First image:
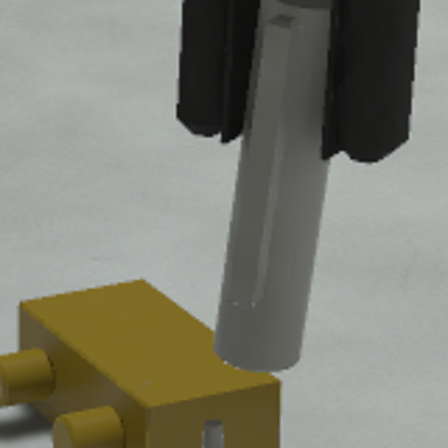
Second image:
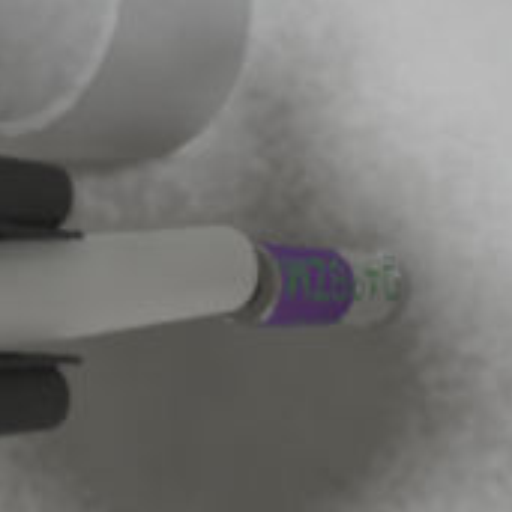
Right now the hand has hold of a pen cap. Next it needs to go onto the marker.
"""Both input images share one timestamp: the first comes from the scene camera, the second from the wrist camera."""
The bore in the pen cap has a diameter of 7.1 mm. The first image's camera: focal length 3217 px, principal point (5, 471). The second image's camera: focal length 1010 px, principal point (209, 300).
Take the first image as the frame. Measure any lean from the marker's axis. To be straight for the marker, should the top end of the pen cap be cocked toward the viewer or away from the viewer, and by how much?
Away from the viewer, 3°
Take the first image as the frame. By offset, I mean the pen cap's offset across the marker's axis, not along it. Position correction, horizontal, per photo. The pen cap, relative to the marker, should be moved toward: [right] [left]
Left
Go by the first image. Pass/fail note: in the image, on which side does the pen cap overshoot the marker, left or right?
Right
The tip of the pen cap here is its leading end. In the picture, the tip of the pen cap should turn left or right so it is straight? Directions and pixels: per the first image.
right
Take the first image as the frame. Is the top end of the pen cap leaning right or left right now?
Right
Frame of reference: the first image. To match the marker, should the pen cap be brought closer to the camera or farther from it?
Closer
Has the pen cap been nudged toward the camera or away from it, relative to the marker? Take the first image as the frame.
Away from it
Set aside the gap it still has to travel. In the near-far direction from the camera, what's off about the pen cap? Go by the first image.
It's too far from the camera.
